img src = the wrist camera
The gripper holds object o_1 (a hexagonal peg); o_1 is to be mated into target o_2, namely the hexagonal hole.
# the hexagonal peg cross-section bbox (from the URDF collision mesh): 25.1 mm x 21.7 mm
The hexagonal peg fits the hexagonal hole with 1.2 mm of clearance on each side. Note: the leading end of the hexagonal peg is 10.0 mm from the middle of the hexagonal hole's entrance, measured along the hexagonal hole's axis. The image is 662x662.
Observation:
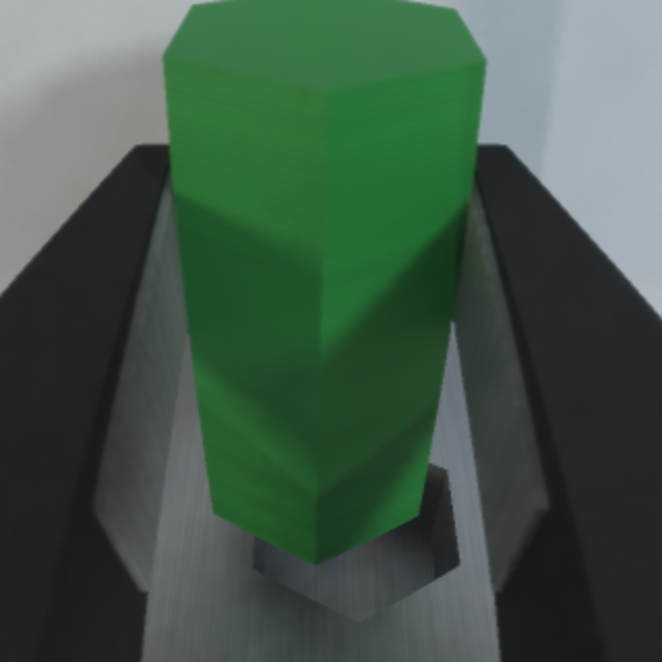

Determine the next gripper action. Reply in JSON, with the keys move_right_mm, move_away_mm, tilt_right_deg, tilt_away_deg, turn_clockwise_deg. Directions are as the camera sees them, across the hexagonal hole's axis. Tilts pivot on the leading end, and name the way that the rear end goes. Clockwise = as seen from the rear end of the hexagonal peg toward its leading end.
{"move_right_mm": 4.8, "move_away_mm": -0.3, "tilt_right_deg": 0, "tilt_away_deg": -5, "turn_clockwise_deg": 0}

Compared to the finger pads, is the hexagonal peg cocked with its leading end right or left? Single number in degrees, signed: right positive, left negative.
-1

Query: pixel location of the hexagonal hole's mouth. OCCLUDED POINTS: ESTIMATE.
(355, 519)

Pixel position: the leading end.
(315, 471)

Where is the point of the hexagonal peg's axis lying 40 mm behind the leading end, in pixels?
(322, 146)

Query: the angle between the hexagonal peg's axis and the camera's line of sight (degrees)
38°

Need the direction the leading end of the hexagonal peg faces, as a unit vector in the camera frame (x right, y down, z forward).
[-0.02, 0.87, 0.49]

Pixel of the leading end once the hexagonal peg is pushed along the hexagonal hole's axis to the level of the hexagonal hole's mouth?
(315, 515)

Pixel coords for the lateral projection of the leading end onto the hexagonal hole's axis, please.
(359, 475)

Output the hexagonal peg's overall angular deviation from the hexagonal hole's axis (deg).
5°
